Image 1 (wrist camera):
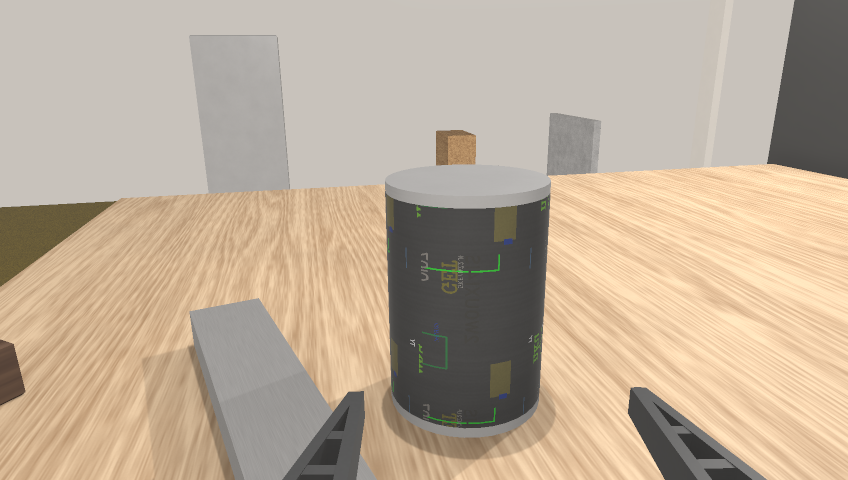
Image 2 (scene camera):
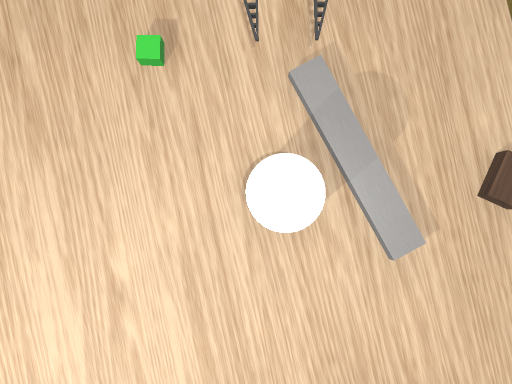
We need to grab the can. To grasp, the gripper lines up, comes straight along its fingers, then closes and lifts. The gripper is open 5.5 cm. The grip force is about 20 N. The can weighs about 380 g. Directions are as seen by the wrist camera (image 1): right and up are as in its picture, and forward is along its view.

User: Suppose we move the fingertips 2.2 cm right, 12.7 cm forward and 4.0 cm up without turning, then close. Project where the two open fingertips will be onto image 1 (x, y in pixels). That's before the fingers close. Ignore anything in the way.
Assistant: [446, 225] and [573, 223]

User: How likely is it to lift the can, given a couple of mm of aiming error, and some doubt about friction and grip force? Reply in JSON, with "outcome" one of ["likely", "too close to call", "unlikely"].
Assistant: {"outcome": "unlikely"}
